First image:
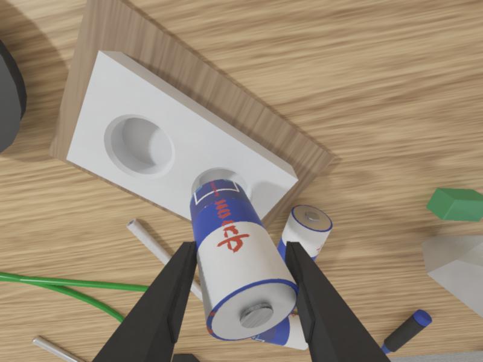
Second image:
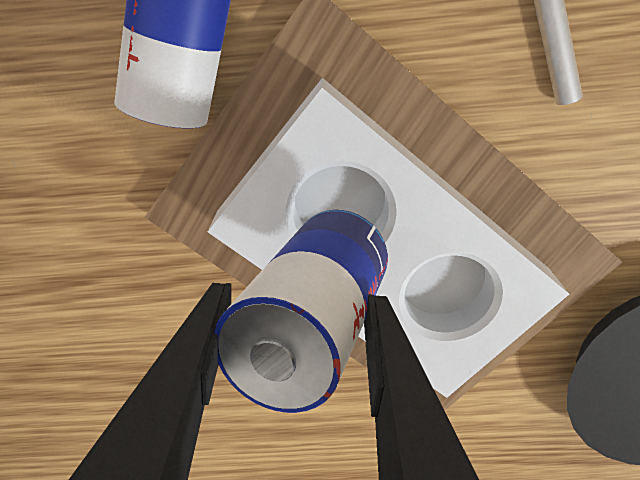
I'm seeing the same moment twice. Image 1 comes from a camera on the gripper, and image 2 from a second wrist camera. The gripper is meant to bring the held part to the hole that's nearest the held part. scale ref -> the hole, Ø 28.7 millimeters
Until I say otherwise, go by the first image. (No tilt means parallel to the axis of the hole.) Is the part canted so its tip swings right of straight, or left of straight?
Left
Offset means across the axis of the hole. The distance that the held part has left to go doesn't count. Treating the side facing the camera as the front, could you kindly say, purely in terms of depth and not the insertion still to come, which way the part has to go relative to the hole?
Toward the back
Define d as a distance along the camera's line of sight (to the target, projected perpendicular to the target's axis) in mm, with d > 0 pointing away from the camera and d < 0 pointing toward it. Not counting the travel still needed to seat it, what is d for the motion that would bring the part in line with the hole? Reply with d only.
5.1
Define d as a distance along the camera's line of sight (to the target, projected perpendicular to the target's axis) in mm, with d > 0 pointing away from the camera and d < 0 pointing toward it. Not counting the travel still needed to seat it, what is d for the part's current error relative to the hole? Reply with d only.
-5.1
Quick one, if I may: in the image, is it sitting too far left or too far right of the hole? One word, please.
left
